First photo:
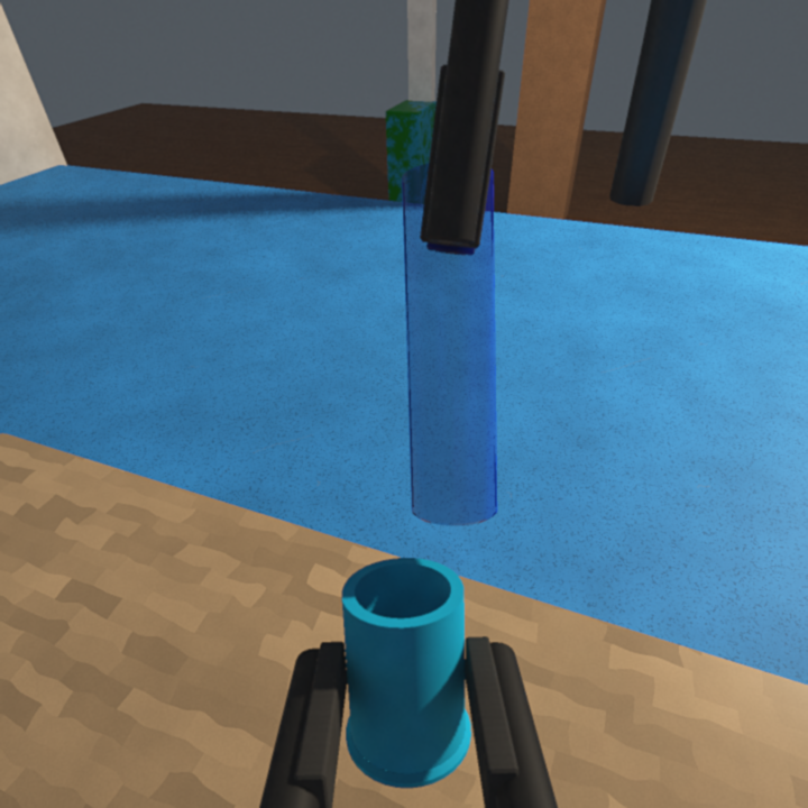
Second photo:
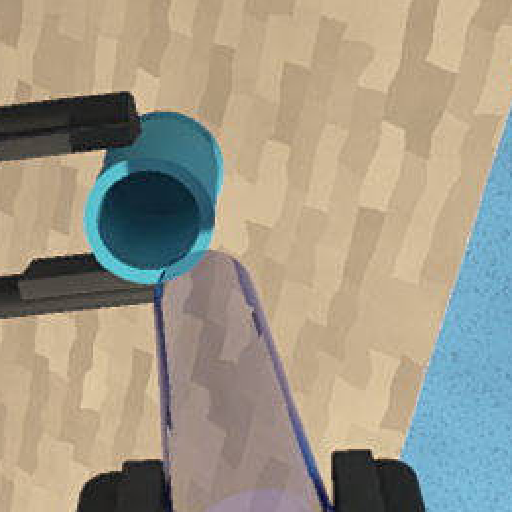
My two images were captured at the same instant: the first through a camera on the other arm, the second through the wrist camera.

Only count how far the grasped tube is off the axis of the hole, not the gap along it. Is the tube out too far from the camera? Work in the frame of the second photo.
Yes

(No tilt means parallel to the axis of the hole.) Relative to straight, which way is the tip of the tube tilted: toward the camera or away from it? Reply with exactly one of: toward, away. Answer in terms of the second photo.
away

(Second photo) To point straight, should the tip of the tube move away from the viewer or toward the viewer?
toward

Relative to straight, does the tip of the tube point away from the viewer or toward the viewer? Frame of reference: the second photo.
away

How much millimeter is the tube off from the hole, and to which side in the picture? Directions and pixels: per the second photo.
16.1 mm to the right

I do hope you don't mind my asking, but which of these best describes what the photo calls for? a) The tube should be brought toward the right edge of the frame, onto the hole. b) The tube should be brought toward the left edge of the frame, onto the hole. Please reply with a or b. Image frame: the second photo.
b

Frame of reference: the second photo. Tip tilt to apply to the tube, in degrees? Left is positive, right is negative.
-7°

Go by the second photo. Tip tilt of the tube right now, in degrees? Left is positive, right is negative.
+7°
